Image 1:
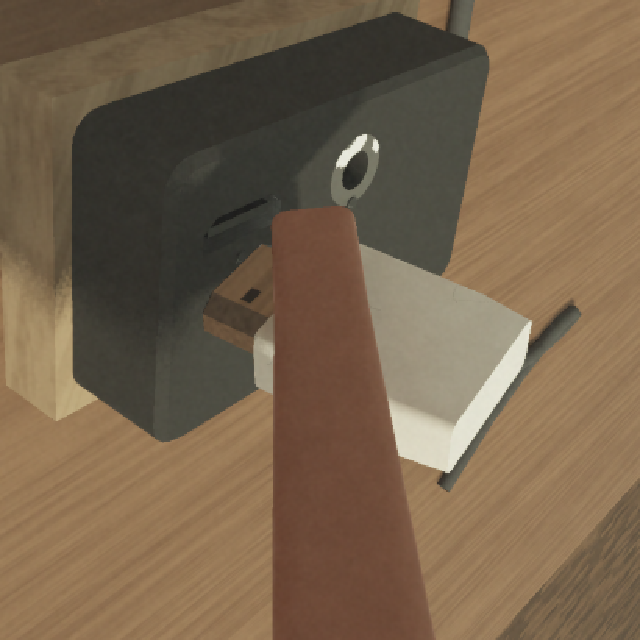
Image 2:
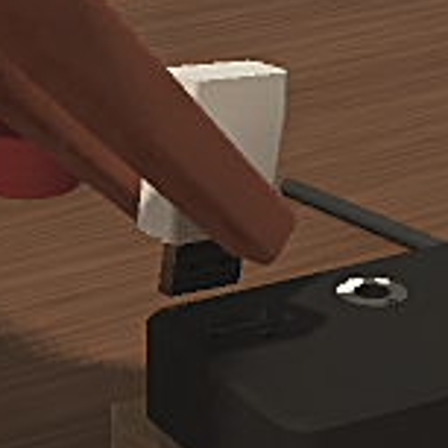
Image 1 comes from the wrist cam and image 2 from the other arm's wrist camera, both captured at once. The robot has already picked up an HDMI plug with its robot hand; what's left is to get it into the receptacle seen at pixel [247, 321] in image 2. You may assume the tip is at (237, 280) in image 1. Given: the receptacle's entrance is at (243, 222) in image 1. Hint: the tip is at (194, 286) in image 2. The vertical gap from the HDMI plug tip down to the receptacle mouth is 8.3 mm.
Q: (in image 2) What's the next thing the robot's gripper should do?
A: Tilt the HDMI plug's rear end 7 degrees to the left and 4 degrees nearer to the camera, pivoting on its tip. Twist it 12 degrees clockwise, as seen from its rear end. Shift the HDMI plug 8.0 mm to the right and 5.8 mm further from the camera. Then guide it straight in.
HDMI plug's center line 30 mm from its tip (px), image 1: (464, 382)
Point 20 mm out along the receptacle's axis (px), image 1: (366, 288)
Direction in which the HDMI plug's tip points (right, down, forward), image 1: [-0.85, -0.37, 0.38]
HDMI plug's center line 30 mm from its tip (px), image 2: (221, 91)
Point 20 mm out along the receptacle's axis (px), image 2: (250, 200)
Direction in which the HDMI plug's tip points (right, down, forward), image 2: [-0.07, 0.94, 0.33]
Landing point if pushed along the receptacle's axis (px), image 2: (193, 335)
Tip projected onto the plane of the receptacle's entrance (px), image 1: (187, 251)
